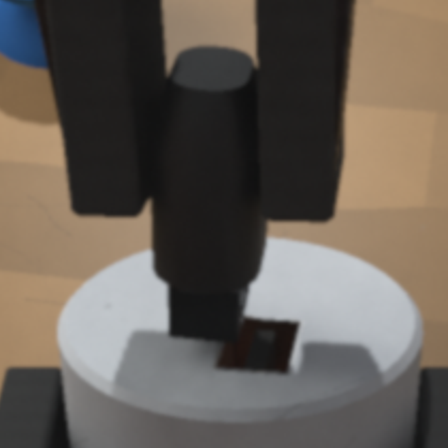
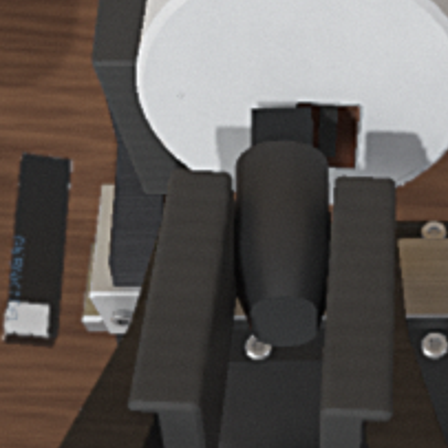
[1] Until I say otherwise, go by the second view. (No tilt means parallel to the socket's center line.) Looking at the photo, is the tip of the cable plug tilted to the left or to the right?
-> To the left.

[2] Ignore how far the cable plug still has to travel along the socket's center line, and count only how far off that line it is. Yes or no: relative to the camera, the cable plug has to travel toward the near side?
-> No

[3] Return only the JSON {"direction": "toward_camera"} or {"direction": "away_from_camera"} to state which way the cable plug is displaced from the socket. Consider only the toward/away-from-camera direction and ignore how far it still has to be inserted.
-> {"direction": "toward_camera"}

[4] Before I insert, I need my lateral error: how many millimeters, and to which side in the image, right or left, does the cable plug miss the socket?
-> 5.9 mm, left

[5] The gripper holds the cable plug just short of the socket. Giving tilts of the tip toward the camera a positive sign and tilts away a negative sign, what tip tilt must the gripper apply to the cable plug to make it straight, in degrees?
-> -4°
